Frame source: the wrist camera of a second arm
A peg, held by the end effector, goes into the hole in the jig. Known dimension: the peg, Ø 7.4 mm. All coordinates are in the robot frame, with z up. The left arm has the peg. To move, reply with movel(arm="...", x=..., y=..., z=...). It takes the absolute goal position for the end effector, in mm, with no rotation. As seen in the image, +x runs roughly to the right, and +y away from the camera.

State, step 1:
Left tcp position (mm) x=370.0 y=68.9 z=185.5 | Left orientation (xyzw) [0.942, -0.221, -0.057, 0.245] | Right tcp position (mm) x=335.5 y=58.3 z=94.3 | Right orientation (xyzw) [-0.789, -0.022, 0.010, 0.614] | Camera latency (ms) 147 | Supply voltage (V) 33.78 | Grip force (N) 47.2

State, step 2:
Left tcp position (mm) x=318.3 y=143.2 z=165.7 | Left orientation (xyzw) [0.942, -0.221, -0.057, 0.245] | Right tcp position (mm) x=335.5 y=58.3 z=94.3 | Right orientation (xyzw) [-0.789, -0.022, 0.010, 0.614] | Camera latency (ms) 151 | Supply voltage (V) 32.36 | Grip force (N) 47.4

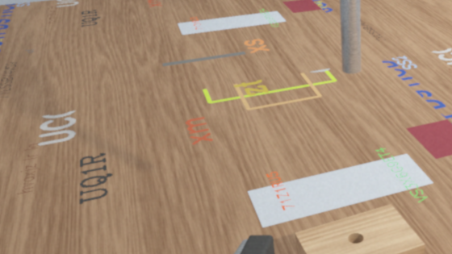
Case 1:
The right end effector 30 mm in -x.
movel(arm="right", x=305.5, y=58.3, z=94.3)
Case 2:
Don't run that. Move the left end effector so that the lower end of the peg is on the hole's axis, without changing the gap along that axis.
movel(arm="left", x=318.3, y=143.2, z=165.7)
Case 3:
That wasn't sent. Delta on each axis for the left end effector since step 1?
x=-51.7 y=74.3 z=-19.8
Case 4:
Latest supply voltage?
32.36 V
